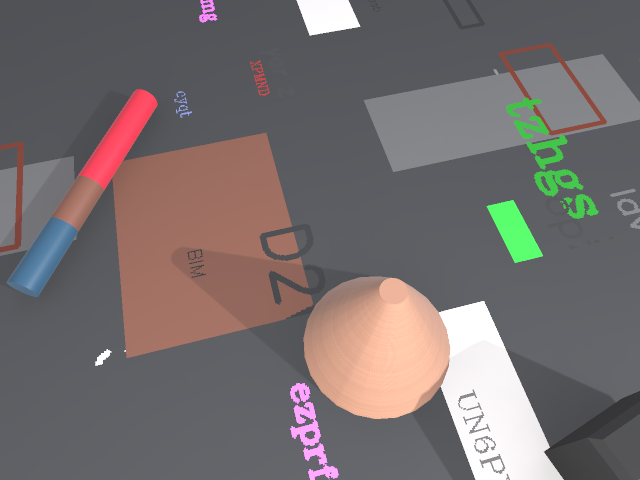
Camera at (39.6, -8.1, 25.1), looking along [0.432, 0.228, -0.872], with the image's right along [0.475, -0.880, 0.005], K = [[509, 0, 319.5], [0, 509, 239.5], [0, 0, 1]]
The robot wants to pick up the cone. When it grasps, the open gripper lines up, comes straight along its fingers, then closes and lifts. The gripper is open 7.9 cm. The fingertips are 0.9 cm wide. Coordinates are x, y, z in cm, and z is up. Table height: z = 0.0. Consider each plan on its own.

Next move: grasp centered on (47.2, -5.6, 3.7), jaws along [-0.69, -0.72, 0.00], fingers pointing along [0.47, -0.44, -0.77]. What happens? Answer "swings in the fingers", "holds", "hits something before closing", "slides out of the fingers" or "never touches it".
slides out of the fingers

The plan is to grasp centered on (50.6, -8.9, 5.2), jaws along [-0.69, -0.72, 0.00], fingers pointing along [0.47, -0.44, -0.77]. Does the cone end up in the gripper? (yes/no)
no
